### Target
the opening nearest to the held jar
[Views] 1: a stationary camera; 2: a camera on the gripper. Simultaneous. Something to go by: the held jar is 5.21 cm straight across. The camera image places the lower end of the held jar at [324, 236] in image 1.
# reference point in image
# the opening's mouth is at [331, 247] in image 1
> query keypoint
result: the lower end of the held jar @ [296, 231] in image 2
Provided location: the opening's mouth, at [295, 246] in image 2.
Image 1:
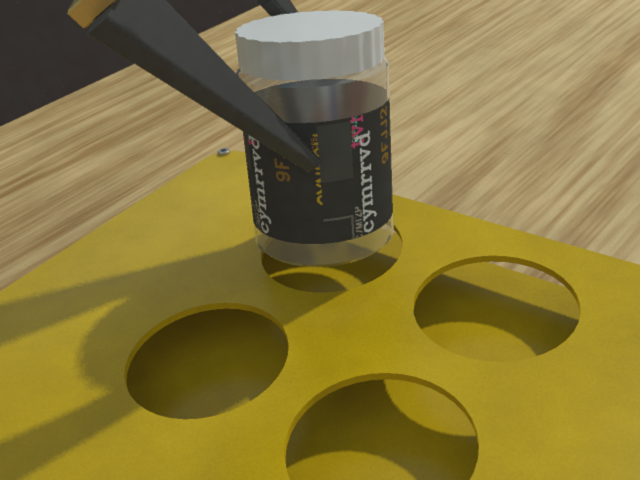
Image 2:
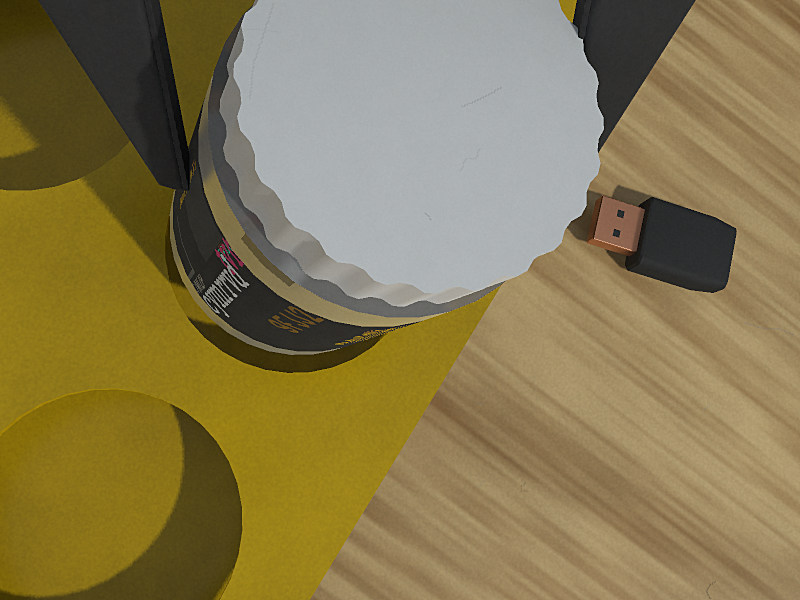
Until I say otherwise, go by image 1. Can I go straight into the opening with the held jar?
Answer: No. Tilt the held jar's upper end 3° to the left and 8° toward the viewer, pivoting on its leading end. Move the held jar 1.9 mm to the right. Then slide it straight in.
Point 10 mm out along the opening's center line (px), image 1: [328, 225]
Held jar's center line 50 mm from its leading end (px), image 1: [315, 108]
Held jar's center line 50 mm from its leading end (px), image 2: [365, 163]
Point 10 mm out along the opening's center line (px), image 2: [298, 234]
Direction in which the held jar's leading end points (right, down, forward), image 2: [-0.33, 0.14, 0.94]
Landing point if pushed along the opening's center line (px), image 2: [295, 238]
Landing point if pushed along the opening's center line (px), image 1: [326, 247]
